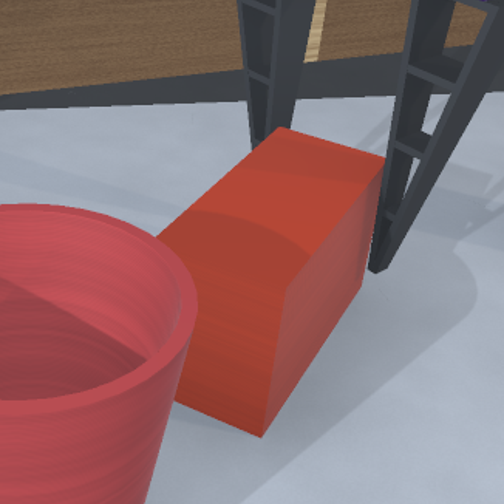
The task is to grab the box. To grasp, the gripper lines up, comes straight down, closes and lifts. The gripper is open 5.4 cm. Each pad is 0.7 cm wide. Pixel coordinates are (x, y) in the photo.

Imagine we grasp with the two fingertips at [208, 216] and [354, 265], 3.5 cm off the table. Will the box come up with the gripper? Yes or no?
Yes
